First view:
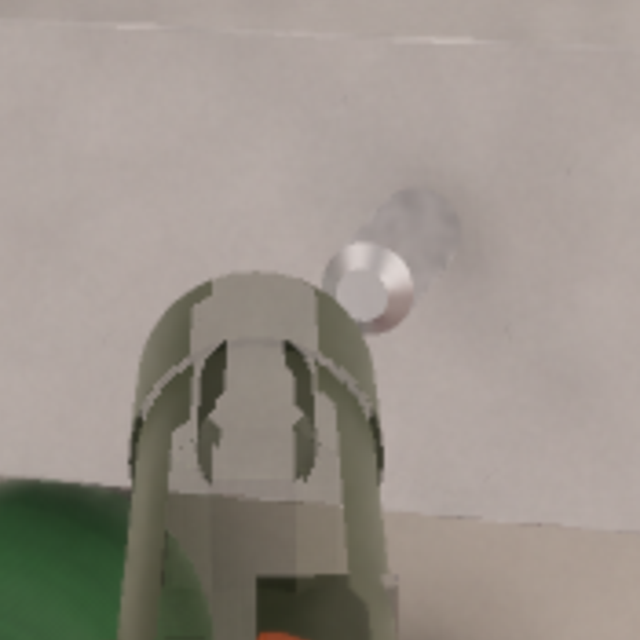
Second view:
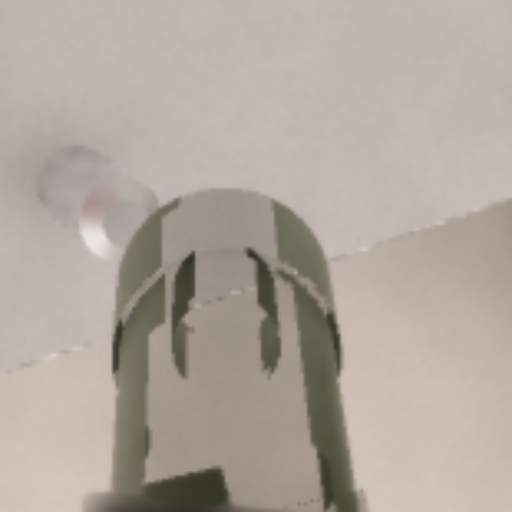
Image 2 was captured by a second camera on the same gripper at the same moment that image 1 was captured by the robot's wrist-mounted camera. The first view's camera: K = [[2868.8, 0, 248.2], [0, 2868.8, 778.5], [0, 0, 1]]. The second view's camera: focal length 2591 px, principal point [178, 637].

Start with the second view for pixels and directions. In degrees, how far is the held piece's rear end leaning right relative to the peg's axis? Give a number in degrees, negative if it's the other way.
-16
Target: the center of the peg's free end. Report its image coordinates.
[126, 223]
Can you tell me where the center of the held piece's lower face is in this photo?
[223, 290]
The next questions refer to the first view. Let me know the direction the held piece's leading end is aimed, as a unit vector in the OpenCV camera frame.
[0.00, -0.44, 0.90]
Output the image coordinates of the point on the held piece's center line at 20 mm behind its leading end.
[256, 477]
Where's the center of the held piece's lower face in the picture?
[256, 386]
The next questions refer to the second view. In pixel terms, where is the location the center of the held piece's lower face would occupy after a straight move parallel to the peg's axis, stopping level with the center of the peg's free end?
[141, 228]
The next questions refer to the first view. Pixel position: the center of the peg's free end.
[362, 295]
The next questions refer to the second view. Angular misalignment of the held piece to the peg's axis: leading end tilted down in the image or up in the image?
Up
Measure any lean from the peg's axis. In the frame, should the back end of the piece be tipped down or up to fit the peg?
up
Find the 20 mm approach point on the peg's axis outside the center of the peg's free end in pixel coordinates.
[186, 270]
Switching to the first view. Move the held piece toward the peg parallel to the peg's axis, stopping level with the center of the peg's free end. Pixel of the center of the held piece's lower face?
[347, 284]
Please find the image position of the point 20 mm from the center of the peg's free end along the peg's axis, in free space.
[295, 372]
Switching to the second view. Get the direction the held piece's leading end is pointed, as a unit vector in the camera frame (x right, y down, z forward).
[0.00, -0.44, 0.90]
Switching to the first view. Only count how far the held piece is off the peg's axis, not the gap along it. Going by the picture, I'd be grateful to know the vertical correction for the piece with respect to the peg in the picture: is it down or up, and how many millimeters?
Down, 0.8 mm
